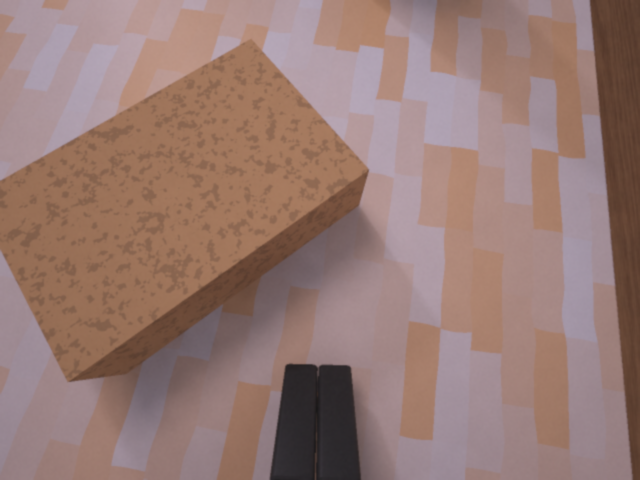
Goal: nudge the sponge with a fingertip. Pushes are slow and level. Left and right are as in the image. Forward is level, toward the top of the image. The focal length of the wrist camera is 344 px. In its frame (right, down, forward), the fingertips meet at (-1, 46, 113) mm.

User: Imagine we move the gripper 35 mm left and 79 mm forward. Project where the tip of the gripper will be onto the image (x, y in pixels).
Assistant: (228, 164)

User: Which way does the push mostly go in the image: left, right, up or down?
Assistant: up

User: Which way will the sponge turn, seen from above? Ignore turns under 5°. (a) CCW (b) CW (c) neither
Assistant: a
